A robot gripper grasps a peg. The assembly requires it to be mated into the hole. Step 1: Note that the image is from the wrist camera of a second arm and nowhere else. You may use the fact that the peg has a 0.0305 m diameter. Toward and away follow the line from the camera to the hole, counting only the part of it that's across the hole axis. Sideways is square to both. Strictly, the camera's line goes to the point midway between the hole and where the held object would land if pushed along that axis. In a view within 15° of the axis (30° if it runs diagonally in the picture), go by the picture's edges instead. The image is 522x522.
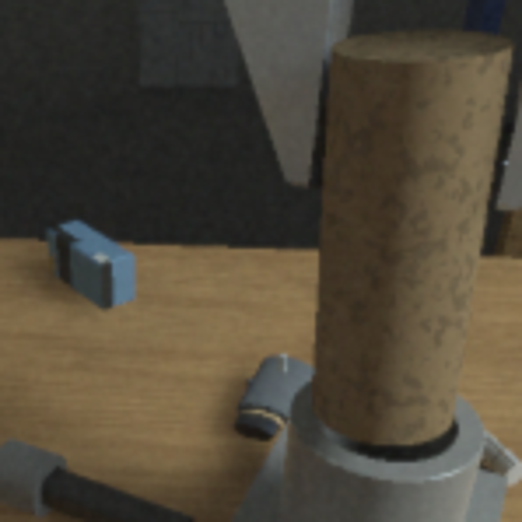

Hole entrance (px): [385, 417]
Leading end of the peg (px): [380, 406]
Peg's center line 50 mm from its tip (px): [404, 189]
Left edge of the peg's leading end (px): [311, 397]
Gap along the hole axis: 4.2 mm
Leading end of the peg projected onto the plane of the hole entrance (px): [378, 421]
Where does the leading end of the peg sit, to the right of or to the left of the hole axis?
Left
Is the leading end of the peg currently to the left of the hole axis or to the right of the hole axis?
Left
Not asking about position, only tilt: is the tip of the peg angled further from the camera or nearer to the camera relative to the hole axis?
Nearer
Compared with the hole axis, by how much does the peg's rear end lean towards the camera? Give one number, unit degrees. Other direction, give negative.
-3
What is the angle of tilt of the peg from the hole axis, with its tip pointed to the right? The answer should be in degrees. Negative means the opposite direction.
3
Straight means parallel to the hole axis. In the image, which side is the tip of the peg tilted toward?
Right
